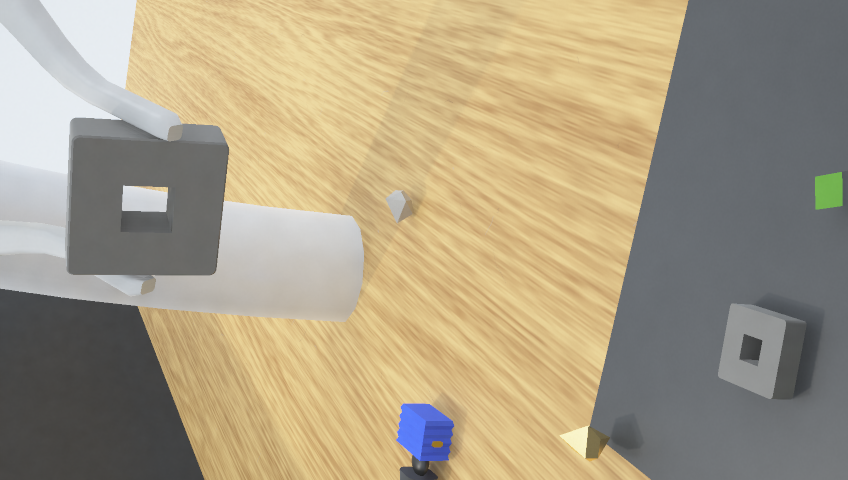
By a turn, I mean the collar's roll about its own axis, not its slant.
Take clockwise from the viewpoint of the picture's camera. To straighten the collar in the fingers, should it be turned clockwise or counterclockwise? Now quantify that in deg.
5 deg clockwise

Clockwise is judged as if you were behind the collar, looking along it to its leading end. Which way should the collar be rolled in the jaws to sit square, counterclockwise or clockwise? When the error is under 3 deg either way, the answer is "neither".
counterclockwise

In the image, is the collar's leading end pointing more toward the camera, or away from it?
toward

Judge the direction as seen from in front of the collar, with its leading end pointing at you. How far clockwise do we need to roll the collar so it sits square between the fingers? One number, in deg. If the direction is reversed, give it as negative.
5
